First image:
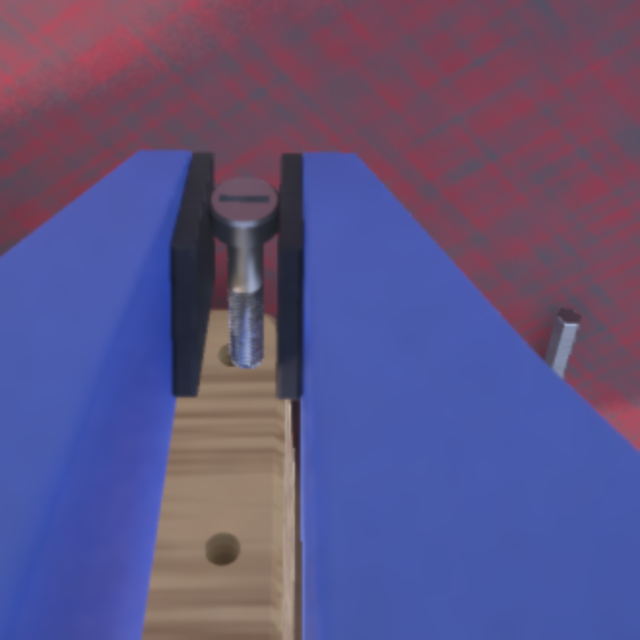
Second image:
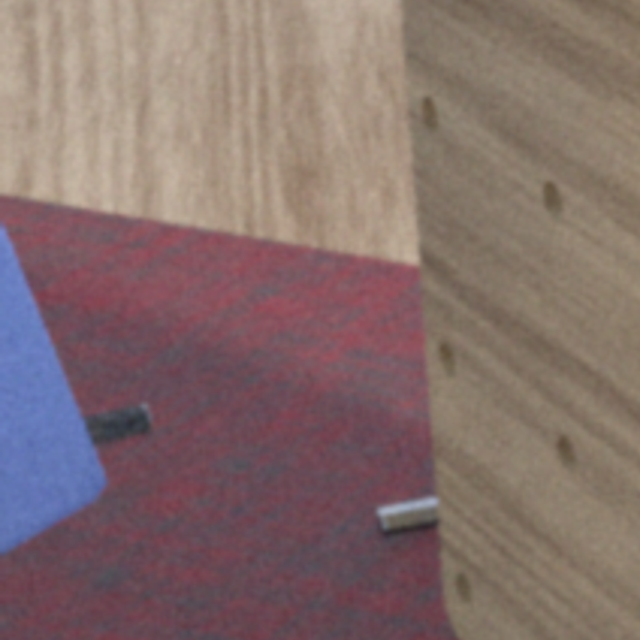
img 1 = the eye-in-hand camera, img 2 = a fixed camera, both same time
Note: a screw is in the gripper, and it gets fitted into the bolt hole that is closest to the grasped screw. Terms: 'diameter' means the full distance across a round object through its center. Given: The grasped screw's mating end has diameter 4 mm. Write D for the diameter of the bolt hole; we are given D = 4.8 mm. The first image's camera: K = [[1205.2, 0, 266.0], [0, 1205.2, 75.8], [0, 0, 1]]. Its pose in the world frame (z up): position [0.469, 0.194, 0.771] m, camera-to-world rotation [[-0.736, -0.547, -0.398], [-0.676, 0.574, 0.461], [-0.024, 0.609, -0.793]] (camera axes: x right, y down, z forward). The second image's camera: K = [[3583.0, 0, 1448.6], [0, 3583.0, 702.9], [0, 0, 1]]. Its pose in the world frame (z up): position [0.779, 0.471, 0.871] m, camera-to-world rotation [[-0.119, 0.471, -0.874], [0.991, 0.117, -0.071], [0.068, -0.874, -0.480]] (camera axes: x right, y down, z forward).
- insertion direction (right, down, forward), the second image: [0.78, -0.26, 0.58]

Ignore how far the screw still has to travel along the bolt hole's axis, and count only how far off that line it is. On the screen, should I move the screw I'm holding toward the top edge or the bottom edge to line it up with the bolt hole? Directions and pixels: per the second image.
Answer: bottom

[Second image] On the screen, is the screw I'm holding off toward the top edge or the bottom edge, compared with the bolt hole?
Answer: top
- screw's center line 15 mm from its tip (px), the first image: (245, 264)
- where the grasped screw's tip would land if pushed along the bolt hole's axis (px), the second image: (429, 359)
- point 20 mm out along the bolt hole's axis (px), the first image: (210, 458)
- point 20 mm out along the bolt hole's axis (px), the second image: (296, 392)
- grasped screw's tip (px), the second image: (147, 419)
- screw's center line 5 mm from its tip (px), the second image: (106, 427)
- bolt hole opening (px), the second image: (447, 360)
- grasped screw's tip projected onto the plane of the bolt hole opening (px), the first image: (264, 535)
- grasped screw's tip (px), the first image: (247, 356)

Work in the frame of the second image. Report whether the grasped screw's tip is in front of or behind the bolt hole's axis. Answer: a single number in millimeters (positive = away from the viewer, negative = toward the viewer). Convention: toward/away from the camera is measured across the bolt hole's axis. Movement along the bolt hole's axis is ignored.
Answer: 5.9
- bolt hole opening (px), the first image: (222, 548)
